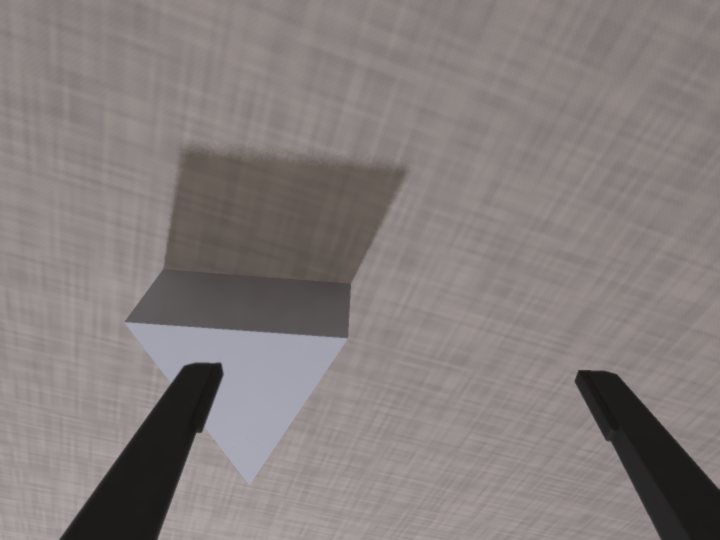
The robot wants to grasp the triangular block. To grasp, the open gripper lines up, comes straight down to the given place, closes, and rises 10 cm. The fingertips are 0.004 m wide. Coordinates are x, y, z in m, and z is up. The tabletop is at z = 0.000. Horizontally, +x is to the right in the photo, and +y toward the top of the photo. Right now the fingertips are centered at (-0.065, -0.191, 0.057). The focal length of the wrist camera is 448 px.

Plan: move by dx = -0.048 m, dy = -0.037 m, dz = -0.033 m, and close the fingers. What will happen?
It's held firmly, and lifts cleanly.
